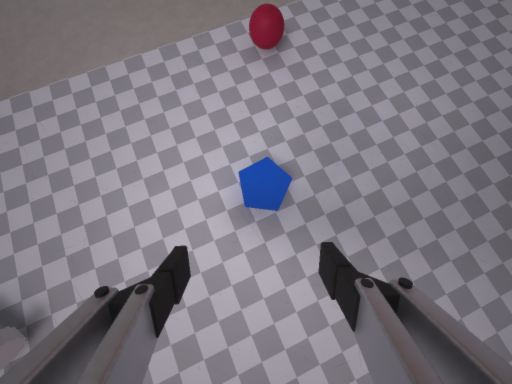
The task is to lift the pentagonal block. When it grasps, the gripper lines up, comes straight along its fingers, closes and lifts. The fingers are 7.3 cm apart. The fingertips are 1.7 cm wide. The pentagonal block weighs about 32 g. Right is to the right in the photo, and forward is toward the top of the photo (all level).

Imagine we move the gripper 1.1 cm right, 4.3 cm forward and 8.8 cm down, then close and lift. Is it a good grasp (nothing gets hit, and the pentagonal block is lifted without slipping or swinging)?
Yes

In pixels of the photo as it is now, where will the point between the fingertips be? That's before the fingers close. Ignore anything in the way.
(265, 208)

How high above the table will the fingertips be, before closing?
0.9 cm
